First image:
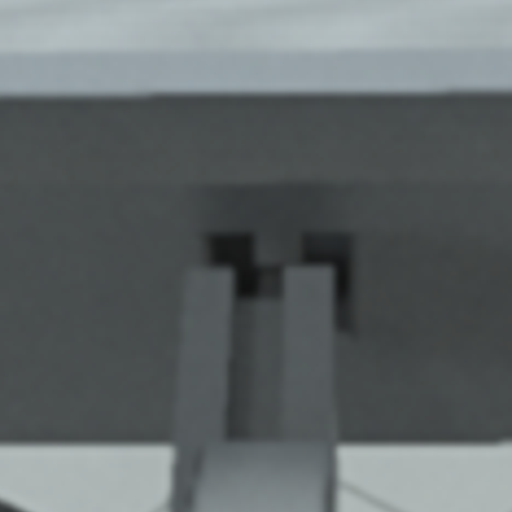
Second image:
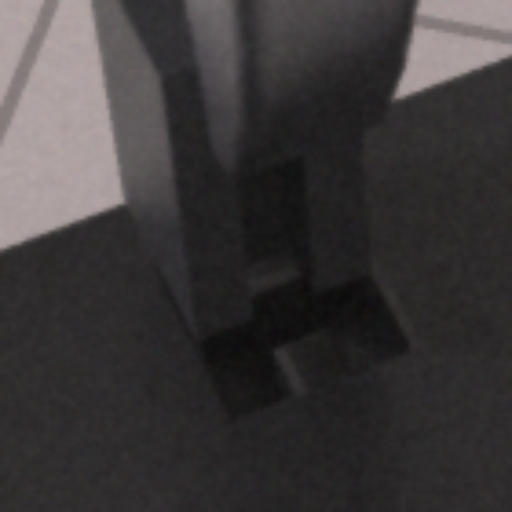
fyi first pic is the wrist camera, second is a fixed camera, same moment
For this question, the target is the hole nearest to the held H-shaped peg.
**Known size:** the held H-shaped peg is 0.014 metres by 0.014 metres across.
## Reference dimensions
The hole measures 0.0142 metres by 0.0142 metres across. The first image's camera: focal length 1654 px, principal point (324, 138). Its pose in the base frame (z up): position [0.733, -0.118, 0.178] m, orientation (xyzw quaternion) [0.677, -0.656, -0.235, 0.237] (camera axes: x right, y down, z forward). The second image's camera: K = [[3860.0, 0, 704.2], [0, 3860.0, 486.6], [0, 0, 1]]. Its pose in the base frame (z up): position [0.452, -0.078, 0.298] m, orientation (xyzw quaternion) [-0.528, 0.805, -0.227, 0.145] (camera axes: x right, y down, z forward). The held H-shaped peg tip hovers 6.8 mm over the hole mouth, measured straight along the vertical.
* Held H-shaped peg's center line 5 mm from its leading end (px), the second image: (242, 198)
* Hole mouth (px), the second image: (287, 306)
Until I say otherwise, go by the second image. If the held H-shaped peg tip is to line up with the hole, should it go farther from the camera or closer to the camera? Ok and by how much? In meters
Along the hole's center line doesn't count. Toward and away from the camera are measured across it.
Closer, 0.0023 m
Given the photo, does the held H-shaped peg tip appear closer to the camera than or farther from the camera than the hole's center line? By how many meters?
Farther, 0.0023 m
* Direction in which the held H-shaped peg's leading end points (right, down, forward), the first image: [-0.01, -0.67, 0.75]
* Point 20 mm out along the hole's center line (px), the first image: (274, 437)
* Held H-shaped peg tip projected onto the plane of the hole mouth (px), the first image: (265, 269)
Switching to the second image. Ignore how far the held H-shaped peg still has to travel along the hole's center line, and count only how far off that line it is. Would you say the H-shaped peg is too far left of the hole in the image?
Yes
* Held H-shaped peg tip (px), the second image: (246, 235)
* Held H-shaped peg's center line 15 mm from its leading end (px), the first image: (259, 438)
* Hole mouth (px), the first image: (280, 288)
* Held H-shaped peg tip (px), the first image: (262, 316)
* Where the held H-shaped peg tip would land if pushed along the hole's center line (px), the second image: (255, 286)
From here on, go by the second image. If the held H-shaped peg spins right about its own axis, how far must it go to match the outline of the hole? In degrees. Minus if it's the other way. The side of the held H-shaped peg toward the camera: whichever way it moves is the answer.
-1
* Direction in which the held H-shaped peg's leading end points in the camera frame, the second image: [-0.04, 0.49, 0.87]
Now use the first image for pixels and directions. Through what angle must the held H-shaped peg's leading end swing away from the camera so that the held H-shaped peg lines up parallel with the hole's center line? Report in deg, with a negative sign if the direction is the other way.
3
